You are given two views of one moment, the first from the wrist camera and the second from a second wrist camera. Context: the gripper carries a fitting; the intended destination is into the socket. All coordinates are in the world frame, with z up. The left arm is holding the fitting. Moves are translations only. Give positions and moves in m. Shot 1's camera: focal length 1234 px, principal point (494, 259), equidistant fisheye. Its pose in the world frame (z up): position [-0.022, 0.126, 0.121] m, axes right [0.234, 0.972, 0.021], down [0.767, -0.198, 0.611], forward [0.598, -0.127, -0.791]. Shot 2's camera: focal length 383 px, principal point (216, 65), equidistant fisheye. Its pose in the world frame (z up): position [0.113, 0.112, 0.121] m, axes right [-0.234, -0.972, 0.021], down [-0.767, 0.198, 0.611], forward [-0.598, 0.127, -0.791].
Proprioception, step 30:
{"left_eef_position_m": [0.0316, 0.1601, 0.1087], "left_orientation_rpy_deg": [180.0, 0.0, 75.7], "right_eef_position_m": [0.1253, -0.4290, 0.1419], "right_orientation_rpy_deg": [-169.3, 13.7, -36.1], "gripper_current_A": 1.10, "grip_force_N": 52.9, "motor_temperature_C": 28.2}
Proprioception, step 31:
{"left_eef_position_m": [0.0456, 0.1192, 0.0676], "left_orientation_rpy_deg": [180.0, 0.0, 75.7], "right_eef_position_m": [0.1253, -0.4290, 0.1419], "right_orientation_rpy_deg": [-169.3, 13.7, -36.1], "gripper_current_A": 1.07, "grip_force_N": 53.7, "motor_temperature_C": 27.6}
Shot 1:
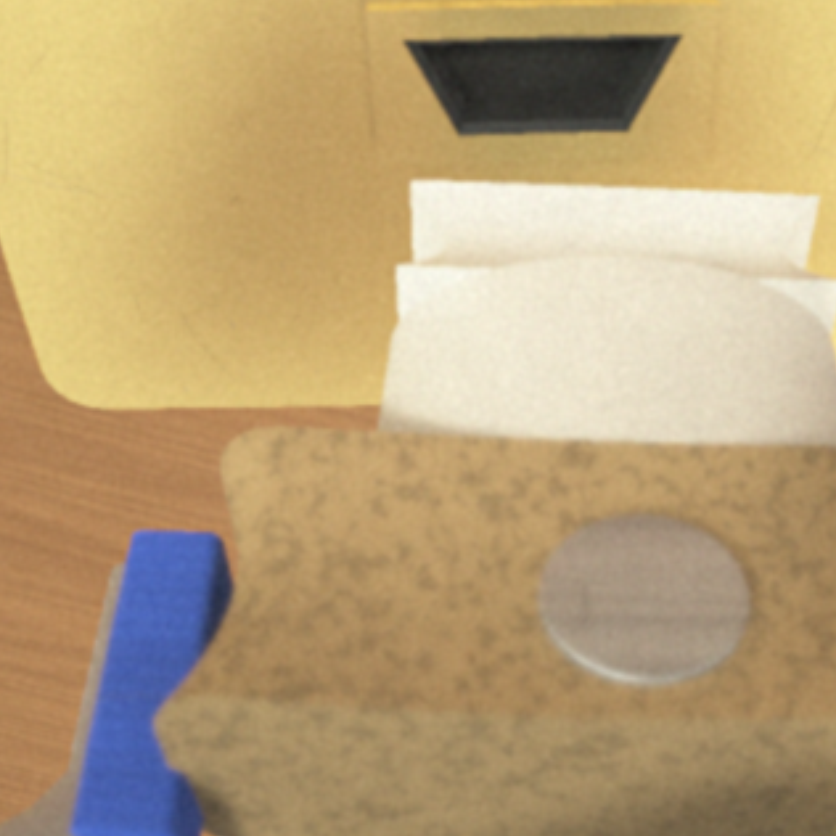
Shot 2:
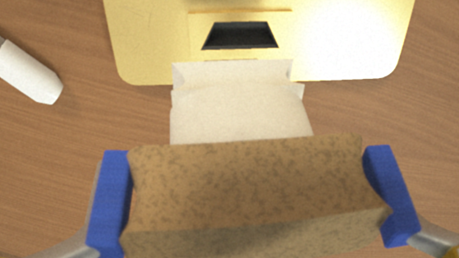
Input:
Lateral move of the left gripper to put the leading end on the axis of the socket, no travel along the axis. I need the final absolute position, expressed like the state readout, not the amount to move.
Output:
[0.0426, 0.1151, 0.0676]
